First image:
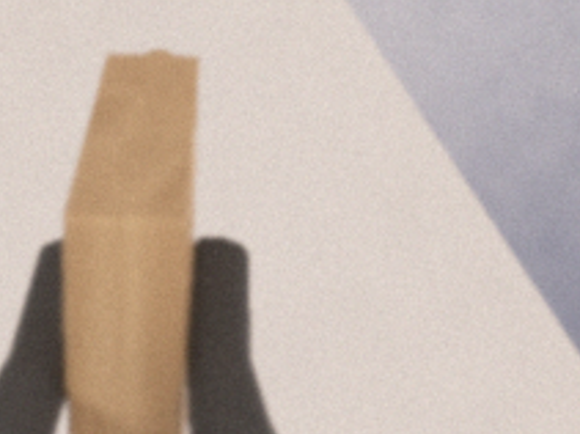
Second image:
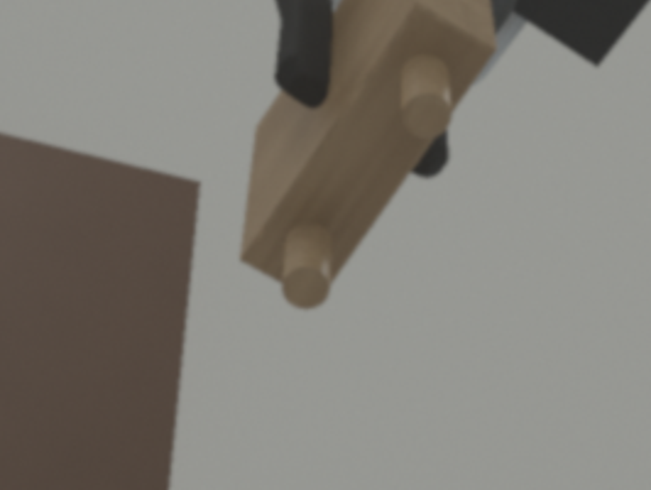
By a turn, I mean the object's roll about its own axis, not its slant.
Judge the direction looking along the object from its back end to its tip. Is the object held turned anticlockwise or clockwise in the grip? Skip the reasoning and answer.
clockwise

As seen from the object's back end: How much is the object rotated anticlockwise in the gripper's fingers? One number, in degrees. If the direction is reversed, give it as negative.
-2

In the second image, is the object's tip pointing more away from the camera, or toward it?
toward
